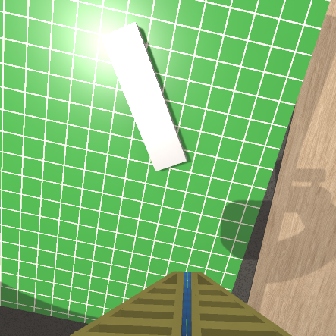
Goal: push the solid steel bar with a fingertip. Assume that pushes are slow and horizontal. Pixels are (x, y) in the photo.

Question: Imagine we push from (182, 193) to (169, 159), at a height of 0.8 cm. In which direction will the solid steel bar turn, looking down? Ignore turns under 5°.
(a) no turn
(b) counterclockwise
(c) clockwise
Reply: a
